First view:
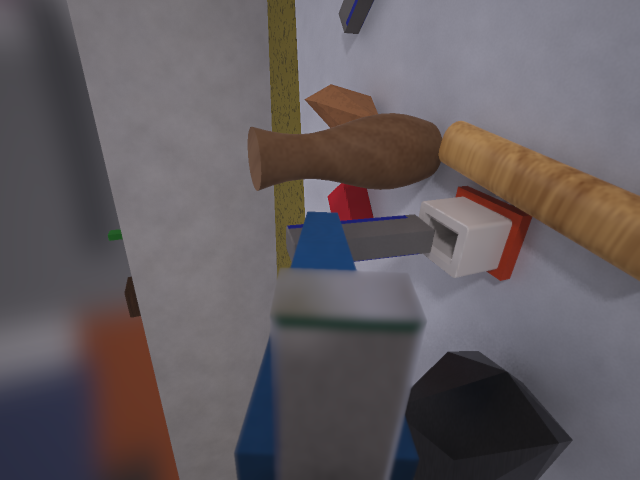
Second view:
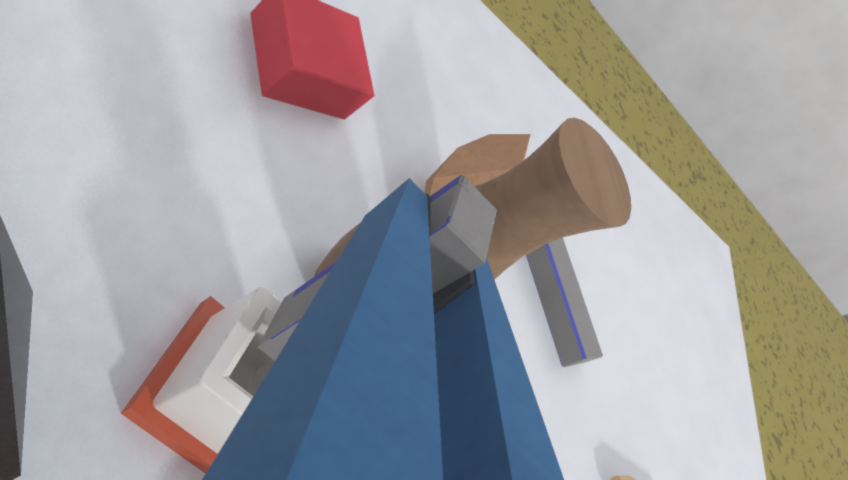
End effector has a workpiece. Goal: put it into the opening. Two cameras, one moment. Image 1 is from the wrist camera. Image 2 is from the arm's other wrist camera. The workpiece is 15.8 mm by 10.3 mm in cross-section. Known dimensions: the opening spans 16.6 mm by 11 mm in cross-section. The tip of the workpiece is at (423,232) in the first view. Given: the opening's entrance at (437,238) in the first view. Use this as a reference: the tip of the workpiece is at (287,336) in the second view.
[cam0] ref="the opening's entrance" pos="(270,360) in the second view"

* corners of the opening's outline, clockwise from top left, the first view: (427,217), (454,235), (448,259), (422,241)
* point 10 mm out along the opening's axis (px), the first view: (416,241)
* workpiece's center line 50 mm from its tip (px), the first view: (307,244)
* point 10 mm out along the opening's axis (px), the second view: (295,347)
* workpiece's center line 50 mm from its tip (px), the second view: (447,233)
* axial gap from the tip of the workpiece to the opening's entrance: 2.2 mm
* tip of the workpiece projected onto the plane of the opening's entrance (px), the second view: (281,339)
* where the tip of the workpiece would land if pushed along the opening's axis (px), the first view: (427,232)
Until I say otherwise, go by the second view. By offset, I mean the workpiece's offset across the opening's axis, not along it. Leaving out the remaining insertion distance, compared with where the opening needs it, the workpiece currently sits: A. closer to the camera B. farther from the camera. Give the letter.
B
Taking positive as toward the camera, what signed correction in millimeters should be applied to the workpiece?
+5.3 mm
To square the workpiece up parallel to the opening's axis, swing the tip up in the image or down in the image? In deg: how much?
up, 4 degrees
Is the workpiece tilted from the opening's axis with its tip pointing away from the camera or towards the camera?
towards
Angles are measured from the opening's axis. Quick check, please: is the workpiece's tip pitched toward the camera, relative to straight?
Yes
